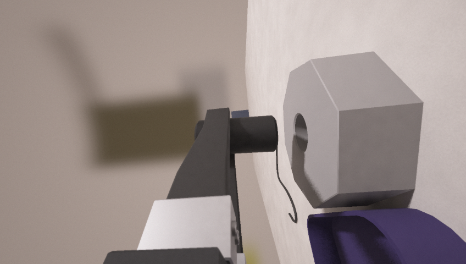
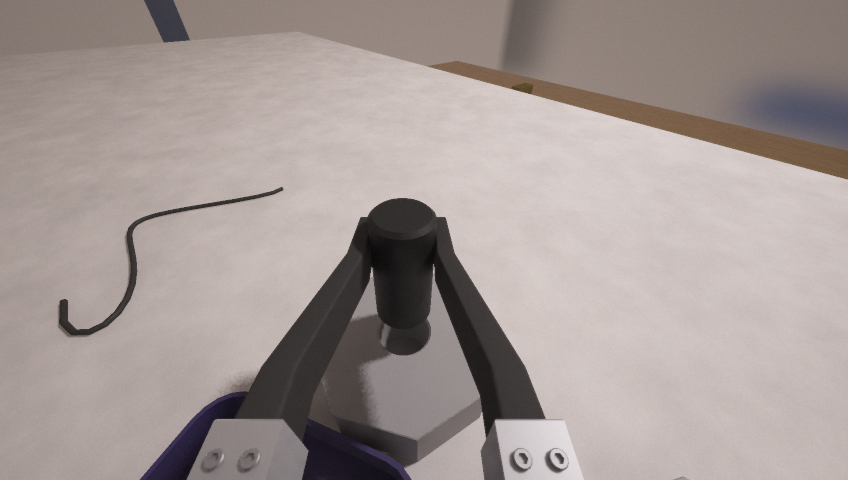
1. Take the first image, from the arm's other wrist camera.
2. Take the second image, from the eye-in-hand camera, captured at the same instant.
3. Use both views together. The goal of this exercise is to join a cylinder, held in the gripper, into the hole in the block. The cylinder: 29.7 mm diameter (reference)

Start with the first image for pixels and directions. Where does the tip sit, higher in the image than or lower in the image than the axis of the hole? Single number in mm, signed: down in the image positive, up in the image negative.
-1.7

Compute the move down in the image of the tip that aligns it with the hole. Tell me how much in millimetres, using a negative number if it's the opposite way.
+1.7

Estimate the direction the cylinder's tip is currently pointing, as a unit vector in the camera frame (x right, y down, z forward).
[0.99, -0.06, -0.09]

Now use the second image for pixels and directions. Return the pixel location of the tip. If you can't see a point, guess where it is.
[403, 308]

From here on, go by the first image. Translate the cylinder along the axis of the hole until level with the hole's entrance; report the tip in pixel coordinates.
[298, 131]

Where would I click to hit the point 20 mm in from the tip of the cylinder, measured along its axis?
[250, 134]

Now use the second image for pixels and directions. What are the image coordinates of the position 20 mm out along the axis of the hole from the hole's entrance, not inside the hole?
[402, 310]

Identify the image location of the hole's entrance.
[403, 330]

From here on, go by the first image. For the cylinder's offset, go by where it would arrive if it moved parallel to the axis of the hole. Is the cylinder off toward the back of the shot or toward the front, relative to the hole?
Toward the back

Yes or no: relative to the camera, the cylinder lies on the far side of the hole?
Yes

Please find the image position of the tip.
[274, 133]

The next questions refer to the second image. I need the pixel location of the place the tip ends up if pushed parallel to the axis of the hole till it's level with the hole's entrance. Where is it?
[404, 327]

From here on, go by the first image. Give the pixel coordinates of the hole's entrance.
[299, 133]

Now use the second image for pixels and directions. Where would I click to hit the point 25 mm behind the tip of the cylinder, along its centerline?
[403, 277]

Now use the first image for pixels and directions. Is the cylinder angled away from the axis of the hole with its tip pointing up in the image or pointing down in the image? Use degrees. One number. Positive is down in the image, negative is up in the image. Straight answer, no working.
+2

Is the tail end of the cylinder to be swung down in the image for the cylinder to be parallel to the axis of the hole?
yes

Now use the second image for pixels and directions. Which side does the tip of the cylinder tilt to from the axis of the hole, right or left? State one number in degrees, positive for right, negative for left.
-1
